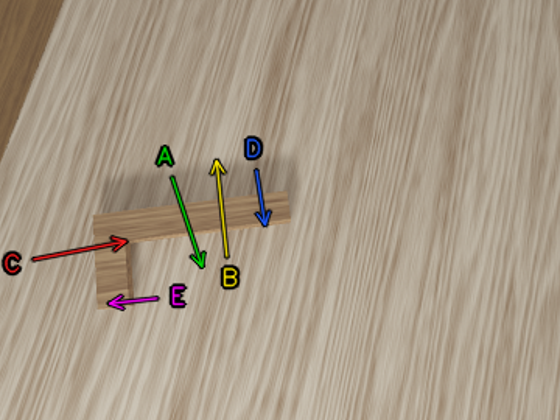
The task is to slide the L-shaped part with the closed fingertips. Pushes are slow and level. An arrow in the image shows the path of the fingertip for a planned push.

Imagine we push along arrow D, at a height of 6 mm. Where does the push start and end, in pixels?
From (256, 170) to (265, 224)

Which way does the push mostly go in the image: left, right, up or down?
down

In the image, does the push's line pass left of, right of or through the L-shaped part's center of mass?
Right of it

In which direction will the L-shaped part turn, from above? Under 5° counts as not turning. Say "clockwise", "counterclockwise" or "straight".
clockwise
